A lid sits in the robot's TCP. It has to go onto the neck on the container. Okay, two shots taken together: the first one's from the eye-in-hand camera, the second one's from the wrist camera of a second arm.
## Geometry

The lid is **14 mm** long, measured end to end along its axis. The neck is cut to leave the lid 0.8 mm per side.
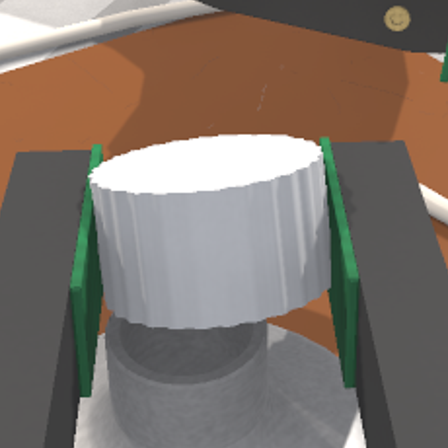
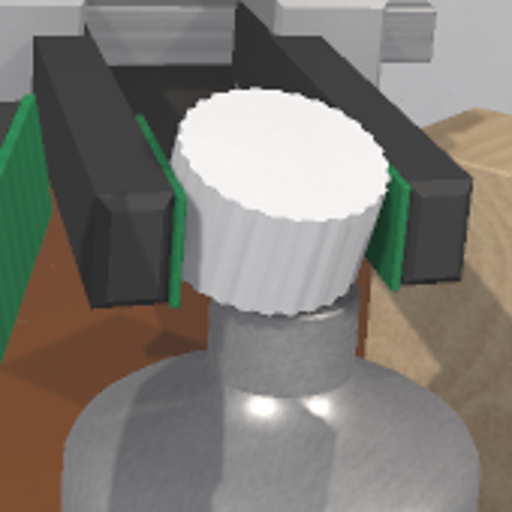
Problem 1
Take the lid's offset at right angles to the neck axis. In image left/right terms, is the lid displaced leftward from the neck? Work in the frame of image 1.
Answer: No
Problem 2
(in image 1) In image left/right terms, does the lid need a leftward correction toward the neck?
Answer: Yes
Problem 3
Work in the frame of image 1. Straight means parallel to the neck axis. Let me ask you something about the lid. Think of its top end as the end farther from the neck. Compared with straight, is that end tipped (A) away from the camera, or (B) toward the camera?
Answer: A
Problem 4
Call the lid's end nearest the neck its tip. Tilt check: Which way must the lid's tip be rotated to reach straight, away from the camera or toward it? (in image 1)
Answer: The tip must be rotated 21° away from the camera.
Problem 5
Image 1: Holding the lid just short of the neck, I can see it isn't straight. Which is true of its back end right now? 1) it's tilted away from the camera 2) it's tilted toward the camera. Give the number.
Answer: 1
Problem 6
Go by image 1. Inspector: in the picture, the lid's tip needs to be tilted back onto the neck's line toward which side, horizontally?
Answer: Left
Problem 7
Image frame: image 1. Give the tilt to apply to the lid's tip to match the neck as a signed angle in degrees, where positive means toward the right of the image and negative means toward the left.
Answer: -4°
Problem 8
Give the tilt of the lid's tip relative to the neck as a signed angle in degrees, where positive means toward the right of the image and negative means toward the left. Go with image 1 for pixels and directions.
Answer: +4°
